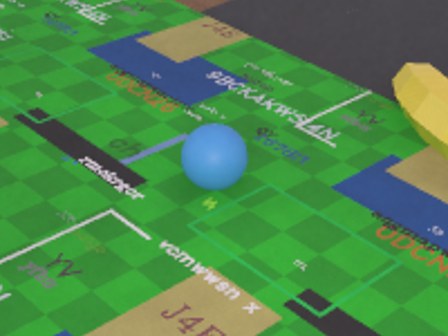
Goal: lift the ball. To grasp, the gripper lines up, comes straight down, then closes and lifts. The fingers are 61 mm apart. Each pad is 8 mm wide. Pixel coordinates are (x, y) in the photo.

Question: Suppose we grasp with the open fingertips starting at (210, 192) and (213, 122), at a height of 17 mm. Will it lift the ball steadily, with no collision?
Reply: Yes
